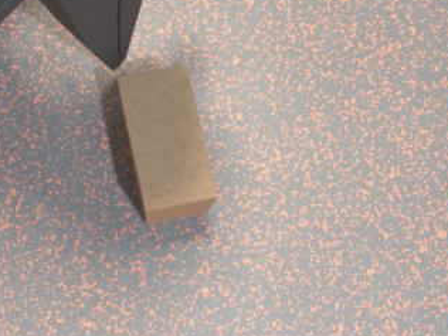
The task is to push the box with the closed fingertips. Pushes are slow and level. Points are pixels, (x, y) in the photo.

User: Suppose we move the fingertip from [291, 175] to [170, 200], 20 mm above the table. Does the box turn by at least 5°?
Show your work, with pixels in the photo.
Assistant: In the photo, it goes mostly left.
The center of mass is at [165, 150].
The push's line passes below the center of mass.
Pushing left, below the center of mass, turns it clockwise.
Answer: Yes
